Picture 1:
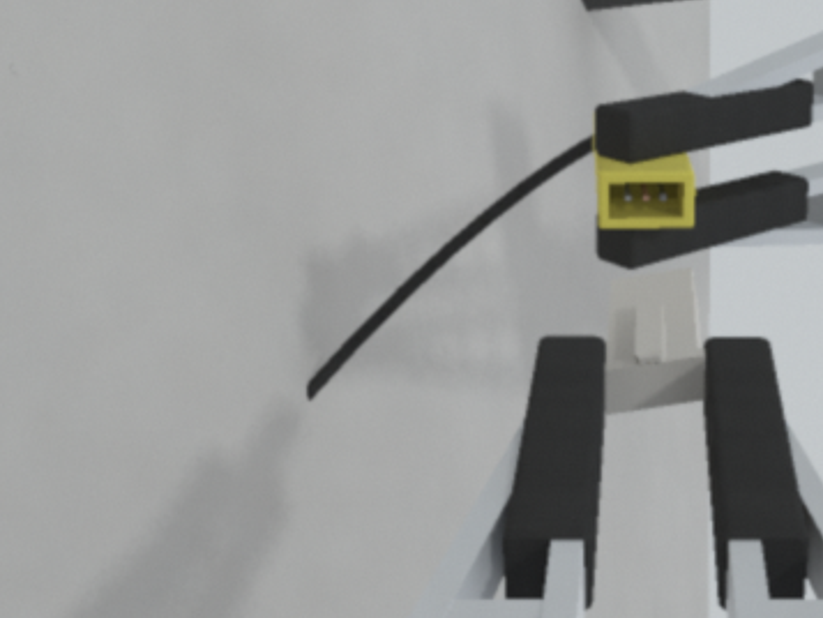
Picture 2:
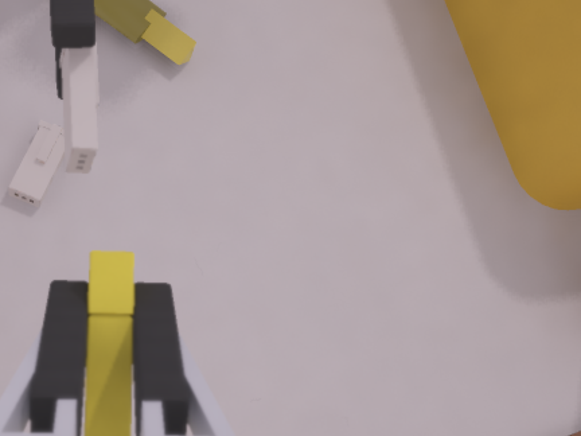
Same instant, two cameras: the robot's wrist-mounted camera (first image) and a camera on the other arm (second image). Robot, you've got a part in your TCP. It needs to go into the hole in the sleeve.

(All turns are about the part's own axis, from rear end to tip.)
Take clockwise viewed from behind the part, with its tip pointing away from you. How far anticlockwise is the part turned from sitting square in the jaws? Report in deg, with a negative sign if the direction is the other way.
10

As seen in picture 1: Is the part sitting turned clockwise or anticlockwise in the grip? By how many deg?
Anticlockwise, 10°
